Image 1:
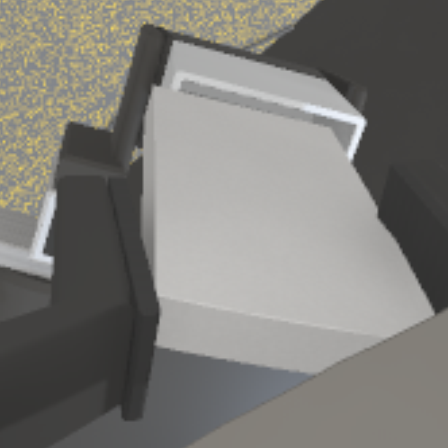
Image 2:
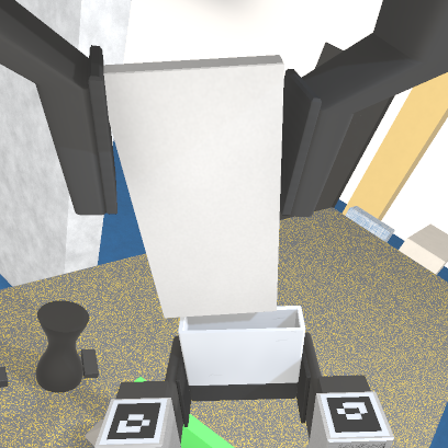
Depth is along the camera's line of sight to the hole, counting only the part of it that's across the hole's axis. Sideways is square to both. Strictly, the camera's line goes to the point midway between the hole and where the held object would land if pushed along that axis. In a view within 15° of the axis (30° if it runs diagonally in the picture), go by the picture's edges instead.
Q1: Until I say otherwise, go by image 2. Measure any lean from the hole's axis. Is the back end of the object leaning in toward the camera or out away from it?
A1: toward
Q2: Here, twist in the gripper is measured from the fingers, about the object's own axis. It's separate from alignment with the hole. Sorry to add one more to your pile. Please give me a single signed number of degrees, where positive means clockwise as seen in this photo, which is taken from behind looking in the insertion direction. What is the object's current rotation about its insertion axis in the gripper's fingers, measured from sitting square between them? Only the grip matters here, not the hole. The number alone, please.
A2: 11
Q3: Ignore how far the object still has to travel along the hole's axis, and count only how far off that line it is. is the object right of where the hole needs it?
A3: no
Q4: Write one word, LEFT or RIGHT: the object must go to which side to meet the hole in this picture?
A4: RIGHT
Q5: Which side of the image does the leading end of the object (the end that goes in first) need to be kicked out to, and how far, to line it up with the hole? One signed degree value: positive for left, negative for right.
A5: 2°
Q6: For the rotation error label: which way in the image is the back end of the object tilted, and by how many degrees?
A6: Left, 2°
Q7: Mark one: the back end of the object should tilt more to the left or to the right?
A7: right
